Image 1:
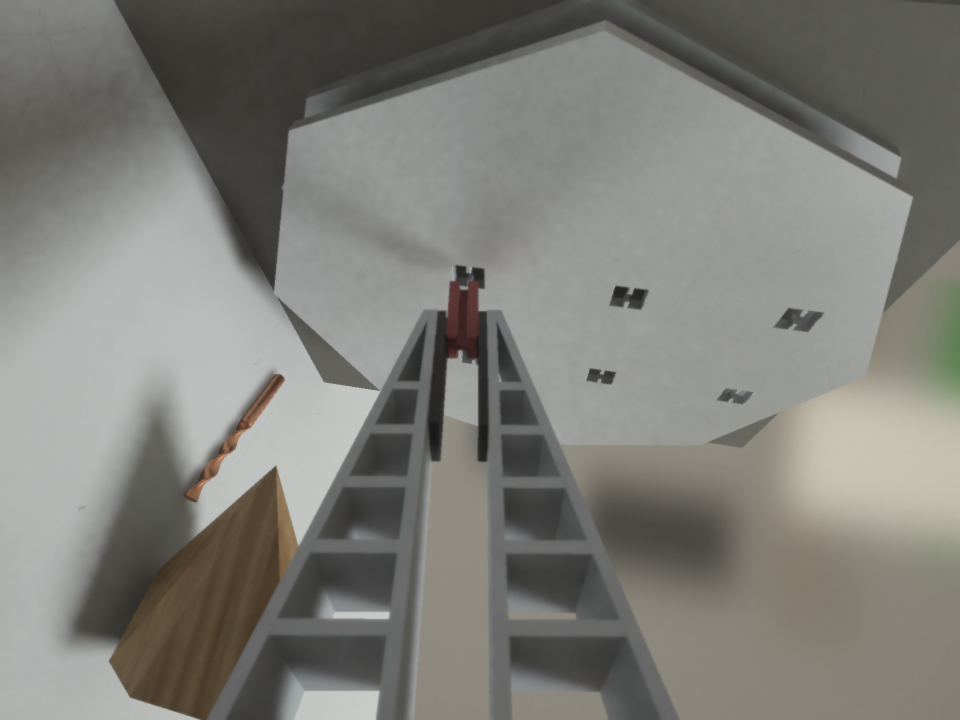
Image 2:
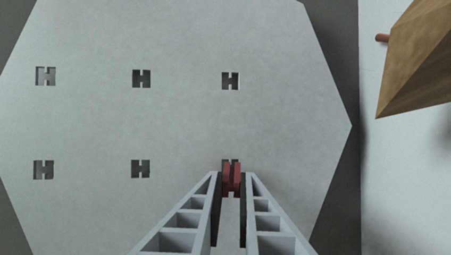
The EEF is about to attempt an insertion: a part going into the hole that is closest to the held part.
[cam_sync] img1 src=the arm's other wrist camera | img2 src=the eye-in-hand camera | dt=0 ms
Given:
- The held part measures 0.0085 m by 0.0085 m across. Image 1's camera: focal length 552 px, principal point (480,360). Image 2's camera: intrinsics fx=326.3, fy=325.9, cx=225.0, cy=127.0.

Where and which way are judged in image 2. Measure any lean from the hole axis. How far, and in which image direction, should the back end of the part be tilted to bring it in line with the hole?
10° to the right
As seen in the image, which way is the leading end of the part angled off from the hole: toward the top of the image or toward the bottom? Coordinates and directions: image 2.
top
